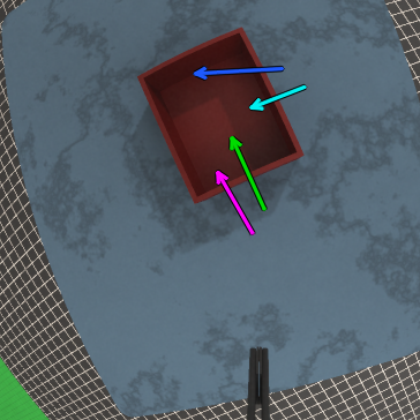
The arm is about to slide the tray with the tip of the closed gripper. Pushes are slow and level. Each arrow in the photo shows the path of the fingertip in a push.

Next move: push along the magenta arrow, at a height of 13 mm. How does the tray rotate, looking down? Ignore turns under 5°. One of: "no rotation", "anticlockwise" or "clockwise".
clockwise
